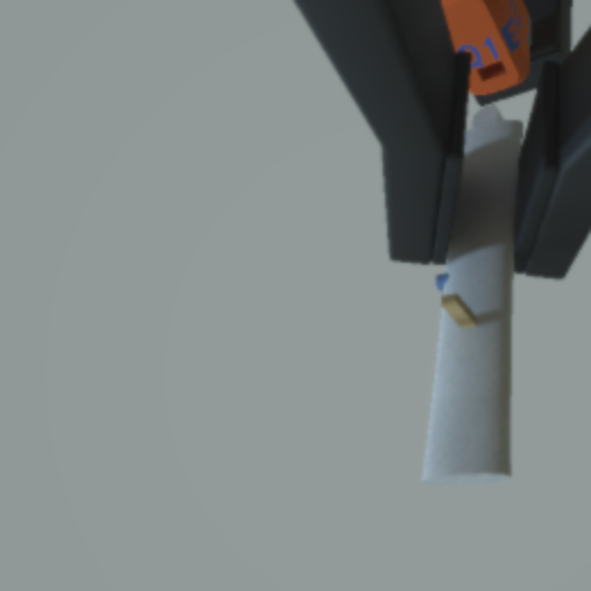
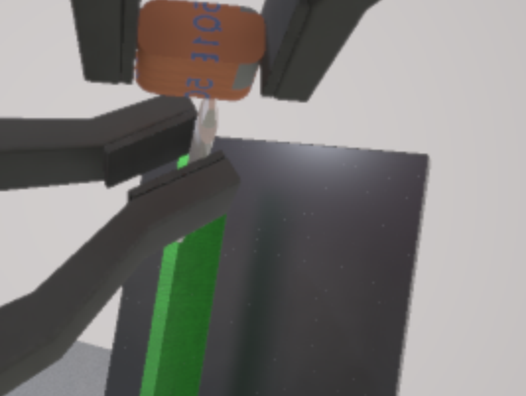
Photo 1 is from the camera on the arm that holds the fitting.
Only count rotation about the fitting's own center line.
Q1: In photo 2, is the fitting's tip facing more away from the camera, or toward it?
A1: Toward
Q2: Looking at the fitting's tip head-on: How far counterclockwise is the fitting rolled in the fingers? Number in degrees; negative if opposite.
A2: -31.3
